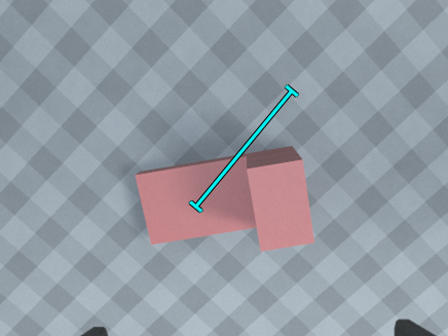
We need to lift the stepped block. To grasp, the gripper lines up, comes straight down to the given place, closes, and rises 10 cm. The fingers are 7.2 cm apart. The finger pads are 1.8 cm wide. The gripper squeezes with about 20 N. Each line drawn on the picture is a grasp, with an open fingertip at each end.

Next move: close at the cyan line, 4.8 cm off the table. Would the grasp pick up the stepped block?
No.
